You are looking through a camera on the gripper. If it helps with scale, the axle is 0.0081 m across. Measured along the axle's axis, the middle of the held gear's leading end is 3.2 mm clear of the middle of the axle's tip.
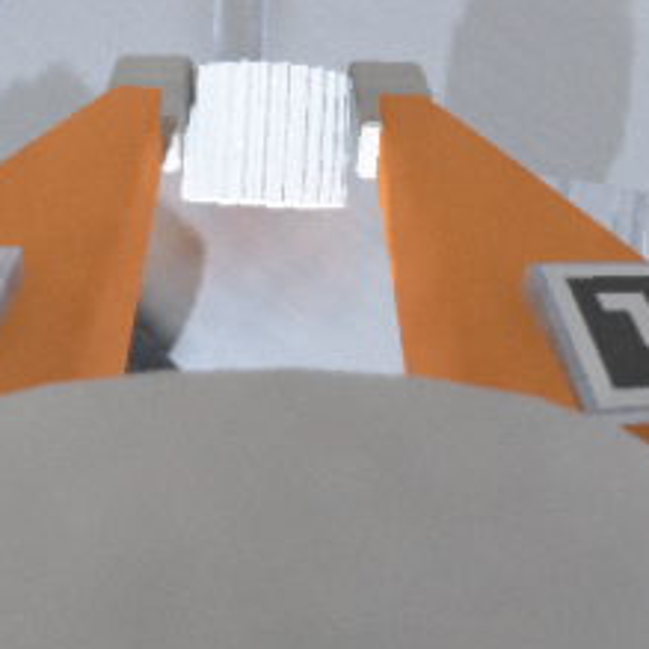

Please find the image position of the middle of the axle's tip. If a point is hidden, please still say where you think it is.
(239, 61)

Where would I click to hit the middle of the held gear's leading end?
(270, 77)

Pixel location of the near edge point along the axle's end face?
(239, 56)

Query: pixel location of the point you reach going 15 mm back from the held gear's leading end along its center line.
(265, 181)

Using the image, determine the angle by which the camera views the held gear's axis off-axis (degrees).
80°

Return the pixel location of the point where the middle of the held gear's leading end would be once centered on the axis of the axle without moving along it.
(238, 82)

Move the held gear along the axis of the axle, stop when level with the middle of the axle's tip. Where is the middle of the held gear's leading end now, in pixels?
(271, 56)

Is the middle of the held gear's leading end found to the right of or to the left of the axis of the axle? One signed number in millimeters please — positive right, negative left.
4.7

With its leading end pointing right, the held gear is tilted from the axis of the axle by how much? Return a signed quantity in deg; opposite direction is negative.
1

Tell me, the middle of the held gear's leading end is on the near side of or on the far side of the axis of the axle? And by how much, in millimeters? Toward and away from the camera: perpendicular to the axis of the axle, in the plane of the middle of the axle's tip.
Unclear from this view: probably between 8.0 mm to the near side and 3.0 mm to the far side. A closer look or another angle would help.
